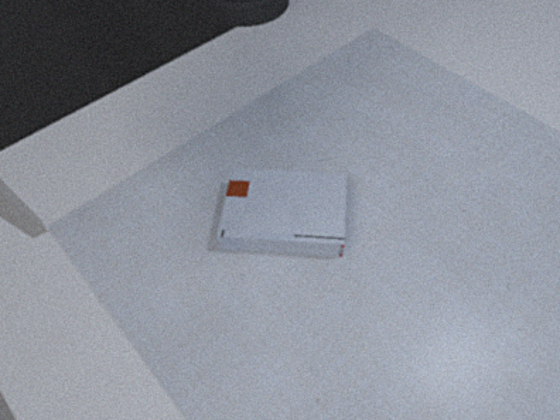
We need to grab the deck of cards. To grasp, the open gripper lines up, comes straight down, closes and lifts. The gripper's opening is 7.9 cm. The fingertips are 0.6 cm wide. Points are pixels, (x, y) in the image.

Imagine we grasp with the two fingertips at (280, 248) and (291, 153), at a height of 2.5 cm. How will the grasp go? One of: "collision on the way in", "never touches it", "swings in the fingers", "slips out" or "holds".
never touches it
